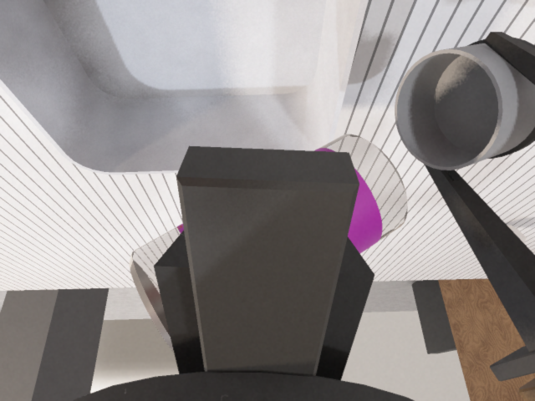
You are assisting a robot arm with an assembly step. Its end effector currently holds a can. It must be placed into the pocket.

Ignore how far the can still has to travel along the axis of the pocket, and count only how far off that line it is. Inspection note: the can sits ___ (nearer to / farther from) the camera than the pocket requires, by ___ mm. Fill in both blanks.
Farther from, 11.6 mm
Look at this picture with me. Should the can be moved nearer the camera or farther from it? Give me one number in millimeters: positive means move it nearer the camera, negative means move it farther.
+11.6 mm
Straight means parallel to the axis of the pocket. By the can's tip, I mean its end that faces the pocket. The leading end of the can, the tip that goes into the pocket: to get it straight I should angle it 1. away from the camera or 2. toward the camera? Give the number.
1
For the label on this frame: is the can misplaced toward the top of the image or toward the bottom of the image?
Bottom
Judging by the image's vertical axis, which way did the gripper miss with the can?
Down
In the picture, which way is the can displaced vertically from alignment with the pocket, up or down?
Down
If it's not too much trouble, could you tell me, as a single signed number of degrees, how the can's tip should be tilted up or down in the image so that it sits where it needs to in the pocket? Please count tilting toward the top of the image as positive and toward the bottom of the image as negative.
-12°
